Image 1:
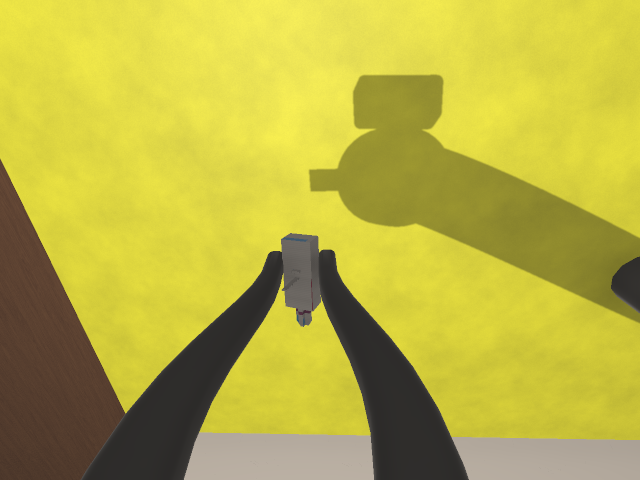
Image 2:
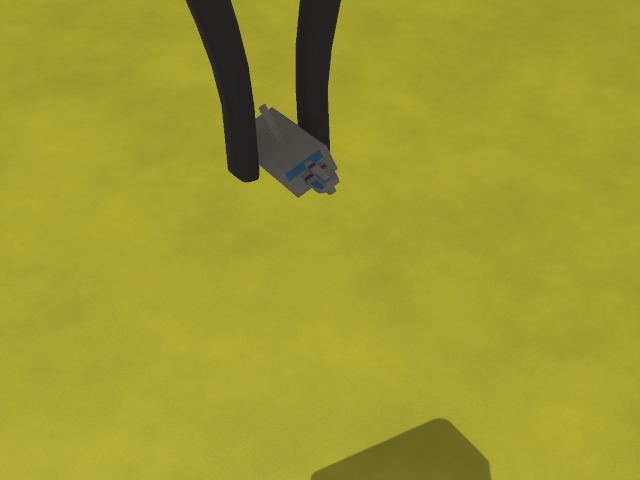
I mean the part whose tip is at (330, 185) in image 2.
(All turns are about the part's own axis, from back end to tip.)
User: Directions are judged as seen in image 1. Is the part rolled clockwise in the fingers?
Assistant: yes
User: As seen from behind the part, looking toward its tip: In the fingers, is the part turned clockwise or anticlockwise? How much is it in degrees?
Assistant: clockwise, 23°
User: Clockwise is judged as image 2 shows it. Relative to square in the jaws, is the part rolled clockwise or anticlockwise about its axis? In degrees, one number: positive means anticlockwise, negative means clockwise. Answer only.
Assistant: 23
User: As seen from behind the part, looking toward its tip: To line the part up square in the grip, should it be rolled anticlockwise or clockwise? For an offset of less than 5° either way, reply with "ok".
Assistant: anticlockwise
